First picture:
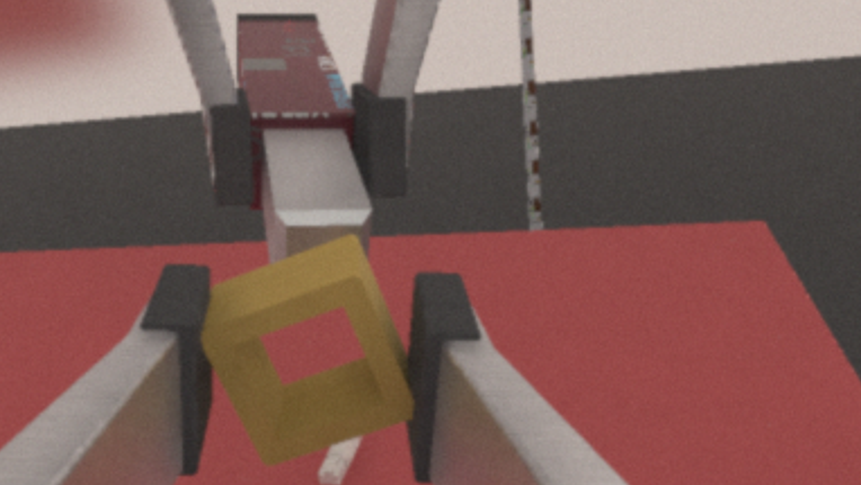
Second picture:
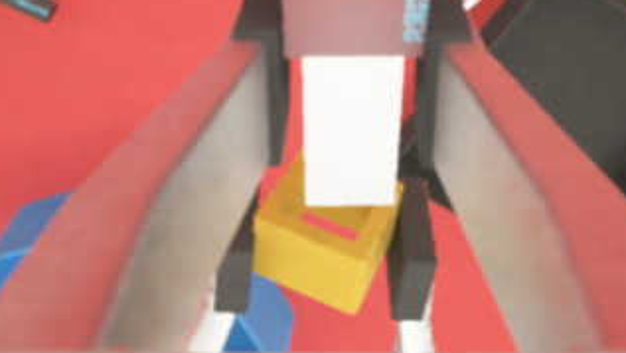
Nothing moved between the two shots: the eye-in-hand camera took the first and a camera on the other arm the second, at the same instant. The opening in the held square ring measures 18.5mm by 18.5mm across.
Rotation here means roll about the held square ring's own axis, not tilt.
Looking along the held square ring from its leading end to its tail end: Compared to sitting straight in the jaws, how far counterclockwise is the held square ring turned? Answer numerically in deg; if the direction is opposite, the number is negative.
-24.1
